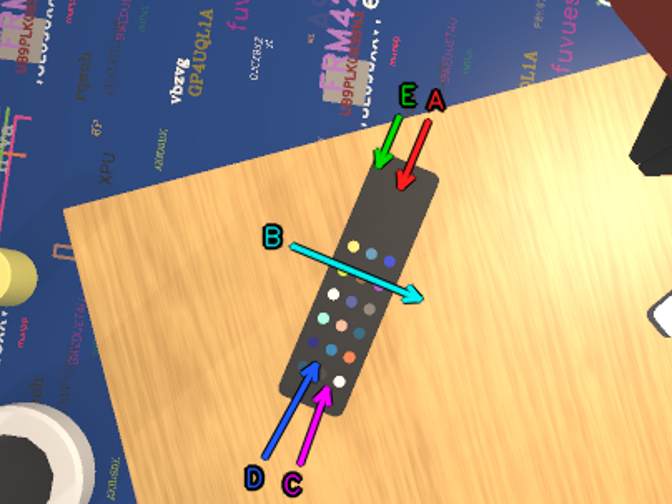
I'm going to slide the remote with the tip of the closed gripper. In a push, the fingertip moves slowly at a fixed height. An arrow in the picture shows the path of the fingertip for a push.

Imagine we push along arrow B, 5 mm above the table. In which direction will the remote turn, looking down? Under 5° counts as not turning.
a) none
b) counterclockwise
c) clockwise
c
